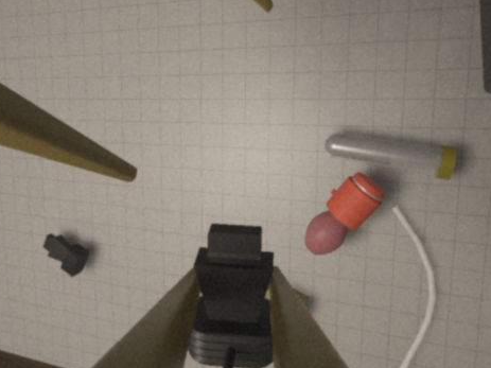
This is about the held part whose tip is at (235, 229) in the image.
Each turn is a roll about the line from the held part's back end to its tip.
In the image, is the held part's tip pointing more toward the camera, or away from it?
toward
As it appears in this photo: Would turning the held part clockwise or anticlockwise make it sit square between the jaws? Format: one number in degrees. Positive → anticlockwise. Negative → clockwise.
4
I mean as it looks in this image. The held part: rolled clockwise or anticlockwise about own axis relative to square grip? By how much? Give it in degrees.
clockwise, 4 degrees
